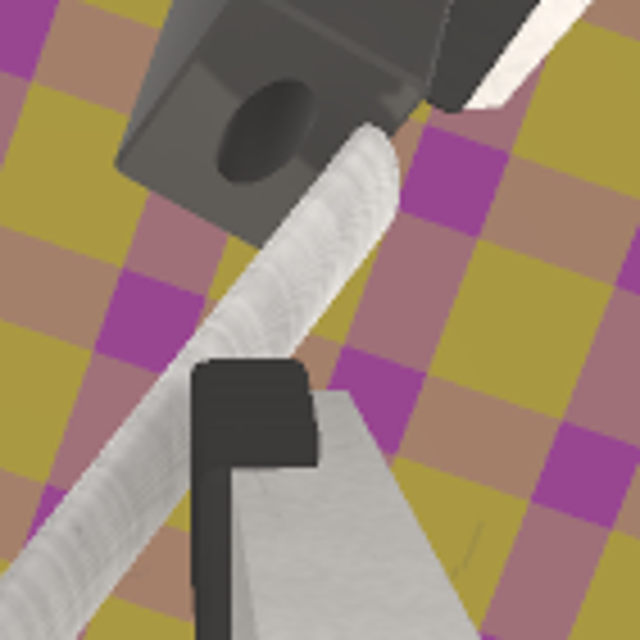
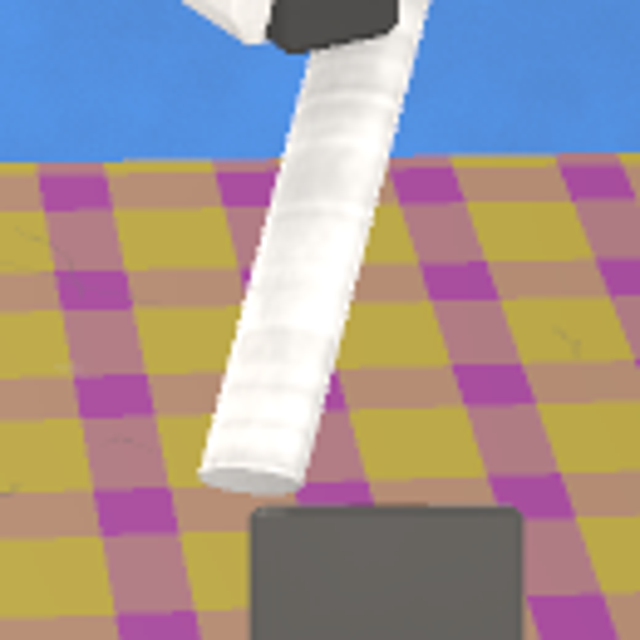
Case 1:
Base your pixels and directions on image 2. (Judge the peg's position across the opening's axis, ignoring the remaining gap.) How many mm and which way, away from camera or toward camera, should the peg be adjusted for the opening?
1 mm away from the camera.
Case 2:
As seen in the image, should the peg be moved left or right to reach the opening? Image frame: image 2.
Right
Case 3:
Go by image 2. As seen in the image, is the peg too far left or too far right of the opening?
Too far left
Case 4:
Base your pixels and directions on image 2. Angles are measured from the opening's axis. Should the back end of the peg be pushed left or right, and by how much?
Left, 15°
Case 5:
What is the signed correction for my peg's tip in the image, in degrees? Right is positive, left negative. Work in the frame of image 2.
15°
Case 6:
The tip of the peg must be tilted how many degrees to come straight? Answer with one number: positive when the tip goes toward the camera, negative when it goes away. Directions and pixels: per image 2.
-10°
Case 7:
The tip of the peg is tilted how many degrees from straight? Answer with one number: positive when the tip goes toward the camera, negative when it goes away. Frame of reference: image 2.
+10°
